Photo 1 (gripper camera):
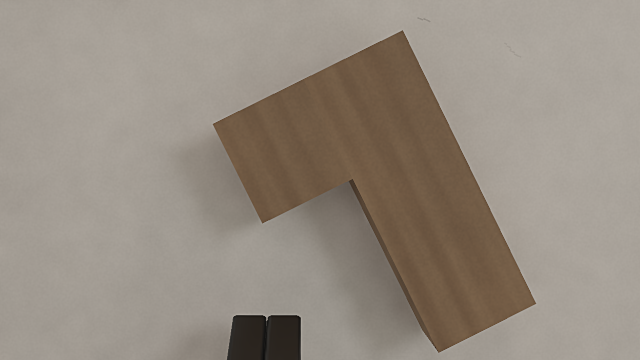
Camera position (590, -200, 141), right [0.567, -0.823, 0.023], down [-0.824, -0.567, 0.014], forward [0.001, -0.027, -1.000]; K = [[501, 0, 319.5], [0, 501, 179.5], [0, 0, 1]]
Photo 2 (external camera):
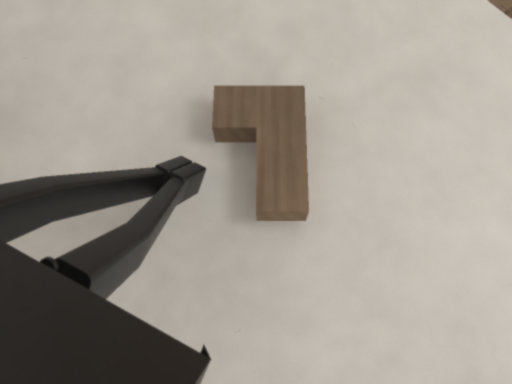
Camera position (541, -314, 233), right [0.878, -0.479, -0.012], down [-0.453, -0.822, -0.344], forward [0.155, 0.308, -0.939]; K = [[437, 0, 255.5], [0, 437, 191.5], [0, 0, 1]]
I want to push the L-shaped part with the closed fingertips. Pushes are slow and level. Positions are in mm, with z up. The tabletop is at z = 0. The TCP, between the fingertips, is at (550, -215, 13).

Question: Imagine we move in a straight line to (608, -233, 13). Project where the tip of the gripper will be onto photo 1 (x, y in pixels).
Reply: (452, 188)

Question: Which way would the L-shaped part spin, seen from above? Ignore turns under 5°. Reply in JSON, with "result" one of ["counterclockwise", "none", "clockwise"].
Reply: {"result": "counterclockwise"}
